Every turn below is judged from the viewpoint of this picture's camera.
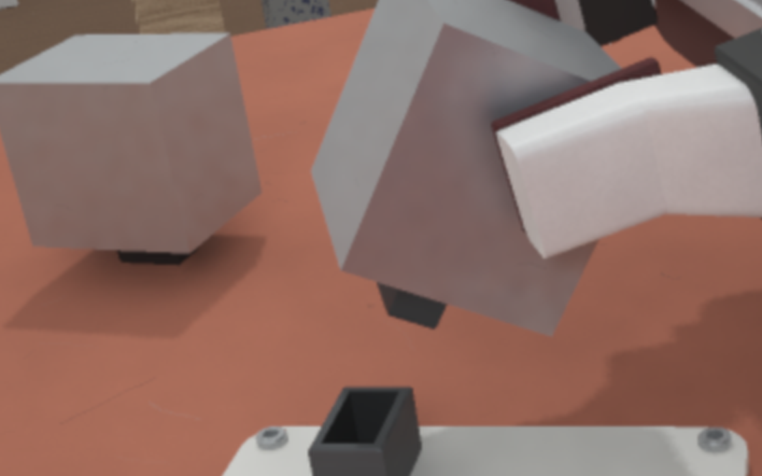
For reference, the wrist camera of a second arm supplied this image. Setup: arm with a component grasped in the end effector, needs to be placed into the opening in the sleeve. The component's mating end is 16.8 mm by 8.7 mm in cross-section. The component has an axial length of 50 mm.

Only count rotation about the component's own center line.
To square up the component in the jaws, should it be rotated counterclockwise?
yes

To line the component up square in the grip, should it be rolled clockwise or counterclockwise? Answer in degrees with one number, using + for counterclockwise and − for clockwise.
7
